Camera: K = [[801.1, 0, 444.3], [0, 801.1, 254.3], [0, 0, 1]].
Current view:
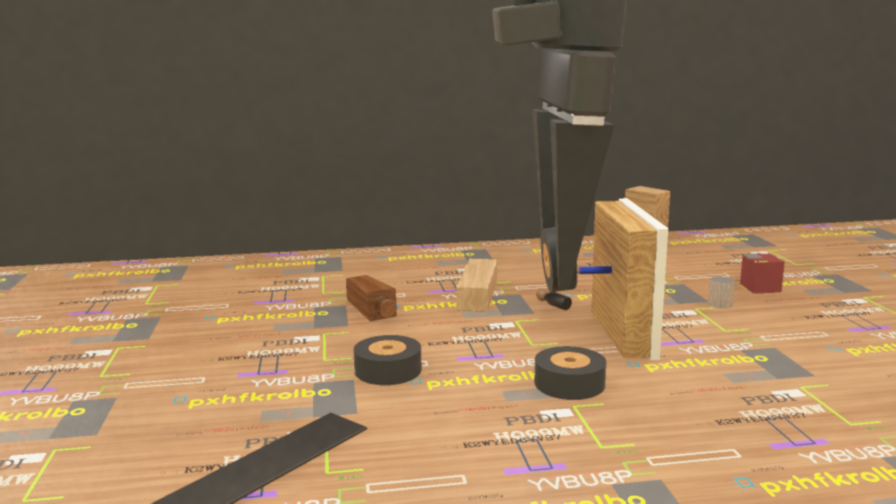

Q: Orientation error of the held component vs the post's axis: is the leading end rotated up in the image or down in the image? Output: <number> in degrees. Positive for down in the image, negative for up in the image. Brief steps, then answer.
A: Leading end at (570, 257)
10 mm back along its center line: (557, 259)
If it were straight, that would be at (557, 258)
The difference has a component of 1.3 px down in the image
At about 1.37 px/mm, that's 1.3 / 1.37 = 0.9 mm
Its tail end leans asin(0.9 / 10) = 5° that way, so its leading end points up in the image
Answer: -5

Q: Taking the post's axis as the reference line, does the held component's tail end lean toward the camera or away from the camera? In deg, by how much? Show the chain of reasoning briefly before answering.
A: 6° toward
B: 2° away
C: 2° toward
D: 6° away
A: If it were straight, the held component would be seen about 78° from end-on
It's seen about 80° from end-on
Its tail end leans 80 - 78 = 2° away from the camera, so its leading end points toward the camera
Answer: B
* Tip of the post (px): (579, 270)
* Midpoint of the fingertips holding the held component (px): (556, 278)
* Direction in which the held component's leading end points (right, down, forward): [0.99, -0.12, 0.02]
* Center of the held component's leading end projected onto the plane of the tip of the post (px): (580, 257)
